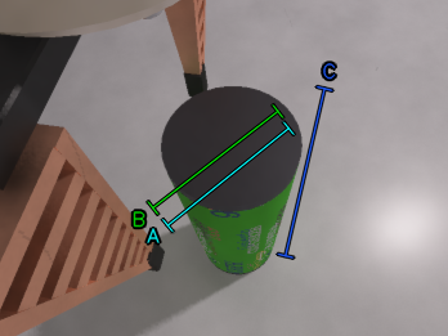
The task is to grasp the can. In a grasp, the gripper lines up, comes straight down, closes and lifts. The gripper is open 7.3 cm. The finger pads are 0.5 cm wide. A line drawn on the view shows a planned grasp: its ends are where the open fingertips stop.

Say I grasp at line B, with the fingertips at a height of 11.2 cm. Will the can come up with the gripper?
Yes
